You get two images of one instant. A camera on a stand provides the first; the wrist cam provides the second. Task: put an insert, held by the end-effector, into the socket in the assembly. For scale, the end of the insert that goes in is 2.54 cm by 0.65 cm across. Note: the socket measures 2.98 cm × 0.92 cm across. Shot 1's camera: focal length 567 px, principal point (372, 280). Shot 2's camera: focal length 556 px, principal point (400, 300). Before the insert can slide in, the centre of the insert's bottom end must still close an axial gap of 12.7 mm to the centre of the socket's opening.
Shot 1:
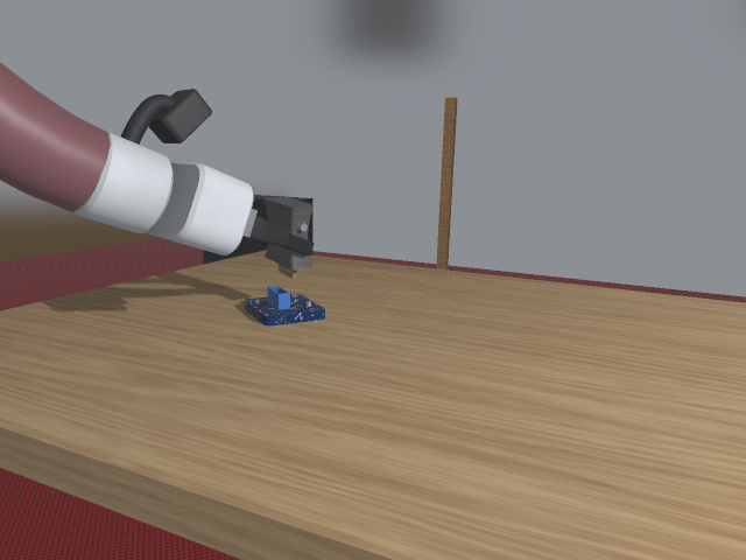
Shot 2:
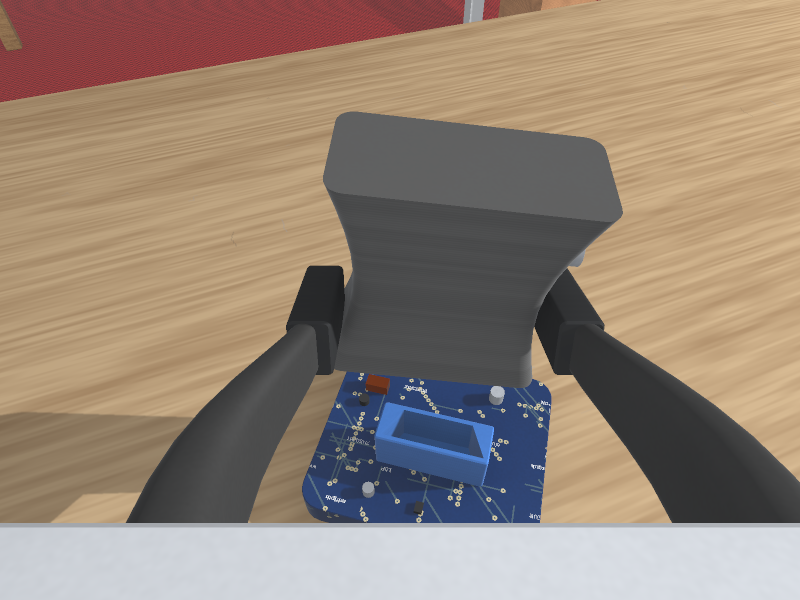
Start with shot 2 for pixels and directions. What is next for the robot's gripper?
Swing the insert's tail end 5° left and 3° farther from the camera, pivoting on its tip. Twist it 12° clockwise, as seen from its tail end. Shift the insert 4.2 mm right and 13.2 mm closer to the camera. Then push it straight in.
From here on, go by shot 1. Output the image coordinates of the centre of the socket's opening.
(278, 290)
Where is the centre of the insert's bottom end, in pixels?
(288, 274)
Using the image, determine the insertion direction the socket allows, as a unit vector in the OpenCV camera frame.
[-0.03, 0.98, 0.21]
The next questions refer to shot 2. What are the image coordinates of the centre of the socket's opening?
(434, 431)
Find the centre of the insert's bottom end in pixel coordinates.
(424, 366)
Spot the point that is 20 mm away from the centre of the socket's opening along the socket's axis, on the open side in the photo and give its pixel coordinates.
(438, 393)
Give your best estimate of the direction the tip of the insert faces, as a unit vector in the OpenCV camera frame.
[-0.09, 0.62, 0.78]
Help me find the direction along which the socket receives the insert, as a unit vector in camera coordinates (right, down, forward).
[0.00, 0.67, 0.74]
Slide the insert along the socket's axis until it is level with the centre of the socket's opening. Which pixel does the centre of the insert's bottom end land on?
(423, 391)
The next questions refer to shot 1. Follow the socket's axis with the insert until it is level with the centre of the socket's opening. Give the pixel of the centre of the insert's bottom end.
(288, 287)
